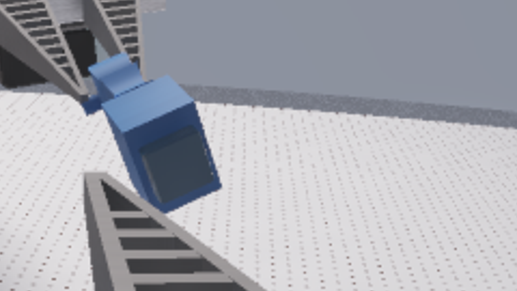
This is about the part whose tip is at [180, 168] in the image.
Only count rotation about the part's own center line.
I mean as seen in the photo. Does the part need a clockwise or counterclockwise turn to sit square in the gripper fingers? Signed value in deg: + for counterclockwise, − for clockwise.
-16.4
